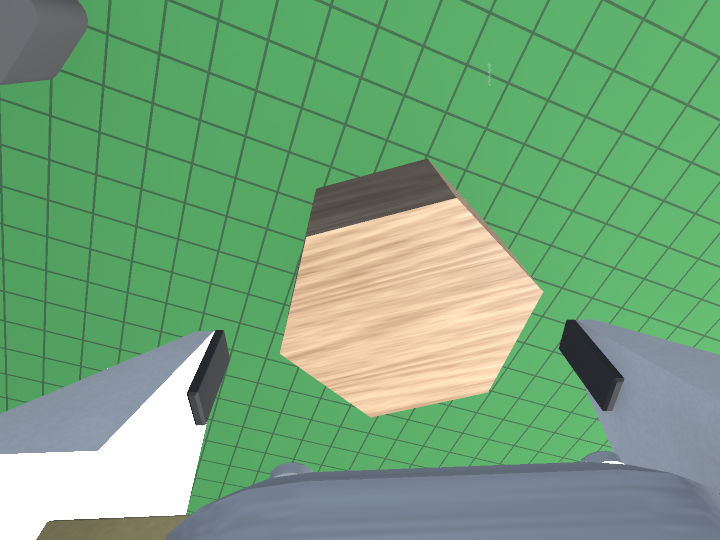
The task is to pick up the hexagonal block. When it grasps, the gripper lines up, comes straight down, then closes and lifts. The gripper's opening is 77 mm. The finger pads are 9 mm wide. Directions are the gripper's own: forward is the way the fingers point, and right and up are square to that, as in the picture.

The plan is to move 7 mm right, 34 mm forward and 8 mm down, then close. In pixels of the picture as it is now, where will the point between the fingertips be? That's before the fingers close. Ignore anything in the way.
(404, 290)

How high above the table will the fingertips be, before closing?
24 mm

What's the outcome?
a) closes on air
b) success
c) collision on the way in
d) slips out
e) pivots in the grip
b

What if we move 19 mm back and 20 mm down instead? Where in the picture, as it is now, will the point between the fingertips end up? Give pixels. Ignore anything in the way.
(403, 469)

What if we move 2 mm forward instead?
(395, 333)

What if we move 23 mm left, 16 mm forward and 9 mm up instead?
(297, 273)

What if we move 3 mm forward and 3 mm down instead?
(394, 341)
